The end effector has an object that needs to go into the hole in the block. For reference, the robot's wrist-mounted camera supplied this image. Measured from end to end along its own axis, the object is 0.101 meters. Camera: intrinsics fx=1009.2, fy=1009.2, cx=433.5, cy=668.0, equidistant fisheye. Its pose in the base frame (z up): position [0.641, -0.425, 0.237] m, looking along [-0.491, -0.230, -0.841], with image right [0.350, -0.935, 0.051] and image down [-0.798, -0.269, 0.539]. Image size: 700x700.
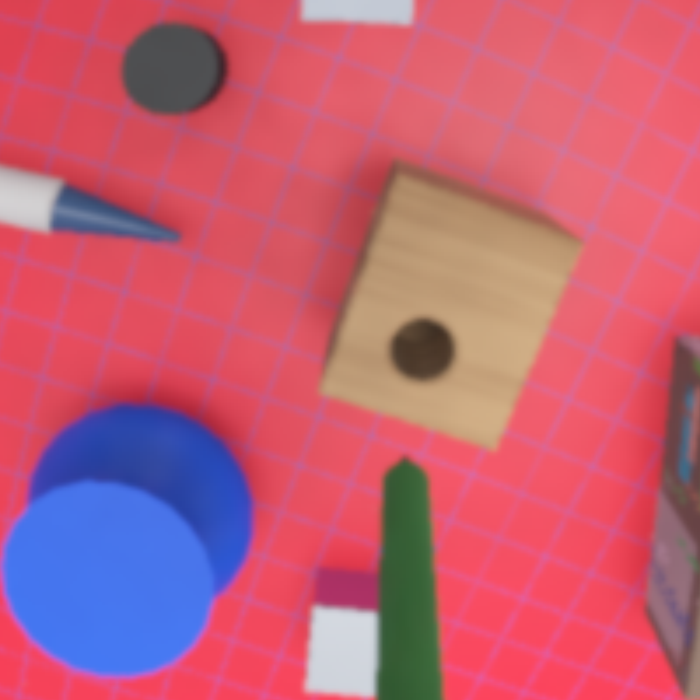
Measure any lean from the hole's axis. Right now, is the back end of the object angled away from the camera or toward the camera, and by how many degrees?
Away from the camera, 1.7 degrees

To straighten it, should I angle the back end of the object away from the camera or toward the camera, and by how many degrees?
Toward the camera, 1.7 degrees

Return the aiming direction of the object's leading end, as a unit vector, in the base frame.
[0.04, -0.01, -1.00]

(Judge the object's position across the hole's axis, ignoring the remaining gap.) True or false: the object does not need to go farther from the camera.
True

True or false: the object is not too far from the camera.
False

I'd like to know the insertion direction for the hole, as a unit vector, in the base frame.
[0.00, 0.00, -1.00]

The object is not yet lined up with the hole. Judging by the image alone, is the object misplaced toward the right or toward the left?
Toward the left

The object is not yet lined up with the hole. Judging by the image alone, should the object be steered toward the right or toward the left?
Toward the right

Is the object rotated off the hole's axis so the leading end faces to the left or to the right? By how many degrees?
1.3° right

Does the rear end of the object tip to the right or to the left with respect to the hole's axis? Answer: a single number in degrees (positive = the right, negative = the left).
-1.3

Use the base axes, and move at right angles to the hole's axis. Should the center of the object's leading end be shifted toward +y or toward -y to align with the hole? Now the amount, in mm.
0.6 mm +y

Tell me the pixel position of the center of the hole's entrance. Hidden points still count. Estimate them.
(422, 351)

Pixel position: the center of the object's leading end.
(405, 456)

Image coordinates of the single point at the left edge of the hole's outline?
(390, 354)

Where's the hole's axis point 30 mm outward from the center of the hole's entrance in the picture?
(430, 396)

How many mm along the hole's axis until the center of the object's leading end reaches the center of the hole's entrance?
Can't tell exactly when looking along the axis: probably 11 to 32 mm. A look from the side would settle it.

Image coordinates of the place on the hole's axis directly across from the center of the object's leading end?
(428, 387)

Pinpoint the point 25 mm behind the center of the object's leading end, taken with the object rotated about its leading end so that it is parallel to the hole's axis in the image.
(409, 514)

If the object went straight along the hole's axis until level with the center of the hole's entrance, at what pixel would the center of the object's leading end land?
(402, 413)
